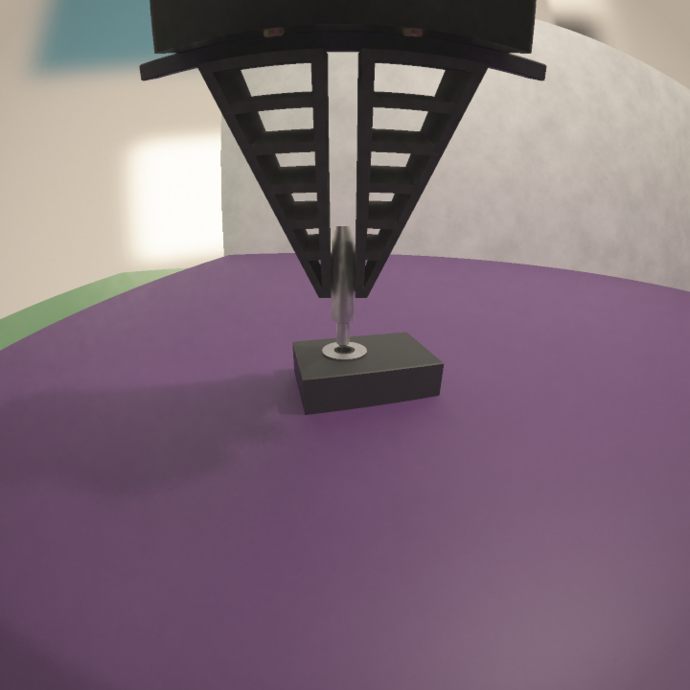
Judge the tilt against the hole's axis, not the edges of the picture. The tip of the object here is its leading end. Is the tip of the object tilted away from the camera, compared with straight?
No
